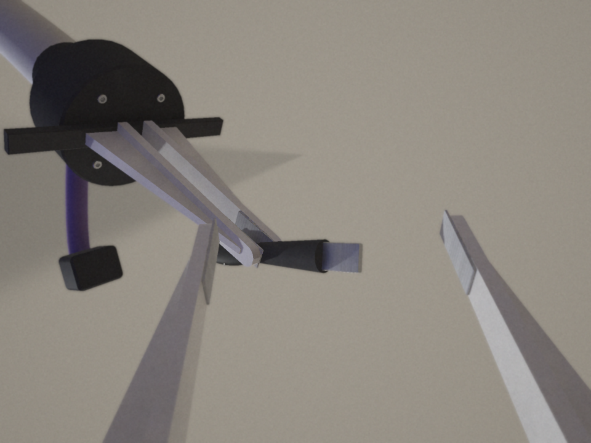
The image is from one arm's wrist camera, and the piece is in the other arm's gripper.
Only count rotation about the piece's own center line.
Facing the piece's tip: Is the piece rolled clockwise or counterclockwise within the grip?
Clockwise
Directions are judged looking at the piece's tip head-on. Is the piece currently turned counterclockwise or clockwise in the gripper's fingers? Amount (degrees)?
Clockwise, 17.1°
